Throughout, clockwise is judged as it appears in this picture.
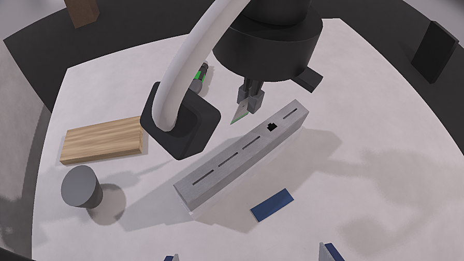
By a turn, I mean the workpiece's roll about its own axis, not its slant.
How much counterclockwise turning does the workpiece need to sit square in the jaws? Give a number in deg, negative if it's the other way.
13
